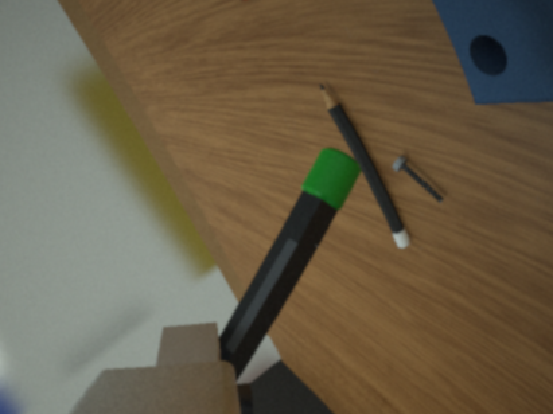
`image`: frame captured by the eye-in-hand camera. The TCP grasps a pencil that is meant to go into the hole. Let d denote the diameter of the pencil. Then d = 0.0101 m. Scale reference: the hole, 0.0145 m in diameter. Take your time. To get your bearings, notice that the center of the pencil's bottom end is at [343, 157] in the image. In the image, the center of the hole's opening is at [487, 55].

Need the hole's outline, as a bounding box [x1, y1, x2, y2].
[469, 34, 507, 75]

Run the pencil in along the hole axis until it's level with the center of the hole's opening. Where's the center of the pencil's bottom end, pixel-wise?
[484, 58]

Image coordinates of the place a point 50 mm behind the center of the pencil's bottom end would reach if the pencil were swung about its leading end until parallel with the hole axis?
[155, 294]

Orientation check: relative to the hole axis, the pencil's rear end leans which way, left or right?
Right

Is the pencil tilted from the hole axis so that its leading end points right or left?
Left

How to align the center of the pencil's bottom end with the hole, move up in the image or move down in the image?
Up

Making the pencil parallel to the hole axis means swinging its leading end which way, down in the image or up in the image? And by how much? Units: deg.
Down, 20°

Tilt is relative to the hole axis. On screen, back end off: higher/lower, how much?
Lower, 20°

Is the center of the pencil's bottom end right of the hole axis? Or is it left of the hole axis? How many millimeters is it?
Left, 0.1 mm

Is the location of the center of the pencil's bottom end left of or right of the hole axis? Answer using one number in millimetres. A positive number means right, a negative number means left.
-0.1
